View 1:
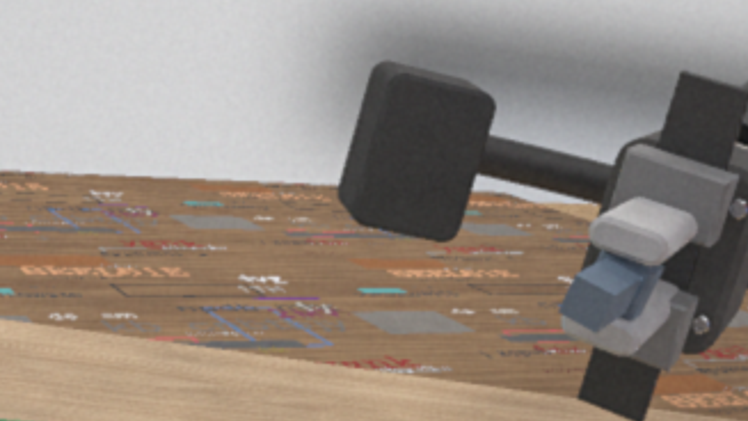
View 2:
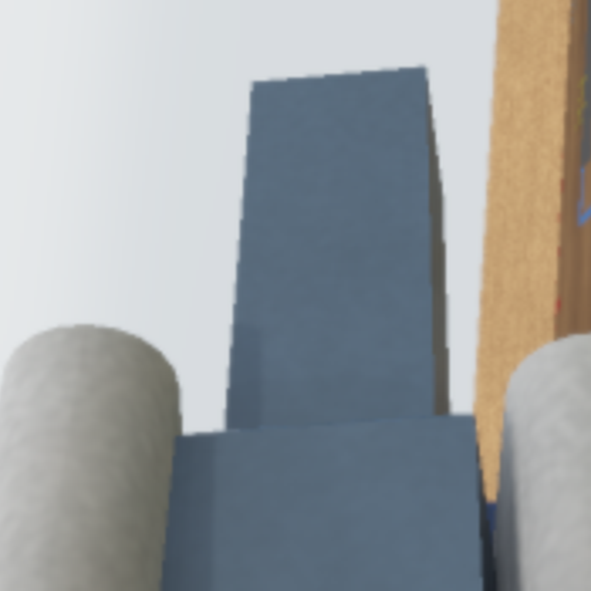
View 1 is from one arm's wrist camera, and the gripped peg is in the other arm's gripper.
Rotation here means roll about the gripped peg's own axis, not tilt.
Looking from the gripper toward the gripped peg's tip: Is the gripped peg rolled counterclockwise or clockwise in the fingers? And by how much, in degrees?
8 degrees counterclockwise
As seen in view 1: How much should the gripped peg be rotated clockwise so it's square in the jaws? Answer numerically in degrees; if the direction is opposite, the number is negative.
-8
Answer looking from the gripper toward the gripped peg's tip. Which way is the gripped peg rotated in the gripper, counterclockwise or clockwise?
counterclockwise
